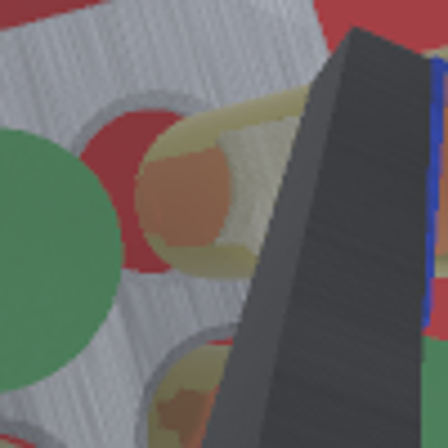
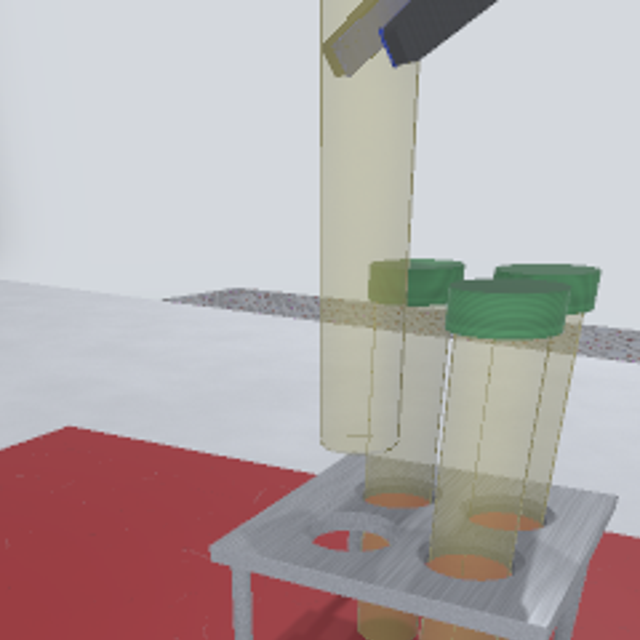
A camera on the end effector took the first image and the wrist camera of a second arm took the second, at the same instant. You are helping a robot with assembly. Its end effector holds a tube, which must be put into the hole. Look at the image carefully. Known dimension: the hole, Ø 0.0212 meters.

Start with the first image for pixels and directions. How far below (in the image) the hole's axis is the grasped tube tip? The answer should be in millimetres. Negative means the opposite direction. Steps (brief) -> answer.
Tip at (215, 195), hole at (160, 188)
Gap along the axis ≈ 21.8 mm
Pushed straight in, it lands at (167, 205)
Its miss has a component of 16.8 px toward the bottom of the picture
Scale that way ≈ 7.91 px/mm
Offset = 16.8 / 7.91 = 2.1 mm
Answer: 2.1
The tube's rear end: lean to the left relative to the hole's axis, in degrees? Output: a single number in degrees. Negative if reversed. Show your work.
Tip at (215, 195)
10 mm back along its center line: (244, 191)
If it were straight, that would be at (240, 189)
The difference has a component of 4.0 px to the right
At about 8.77 px/mm, that's 4.0 / 8.77 = 0.5 mm
Its rear end leans asin(0.5 / 10) = 3° that way, so its tip points to the left
Answer: -3
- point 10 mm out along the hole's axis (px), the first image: (180, 183)
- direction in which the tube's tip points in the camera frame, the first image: [-0.51, 0.16, 0.85]
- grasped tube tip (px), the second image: (358, 445)
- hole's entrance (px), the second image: (351, 530)
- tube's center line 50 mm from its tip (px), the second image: (365, 209)
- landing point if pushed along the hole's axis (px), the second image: (354, 527)
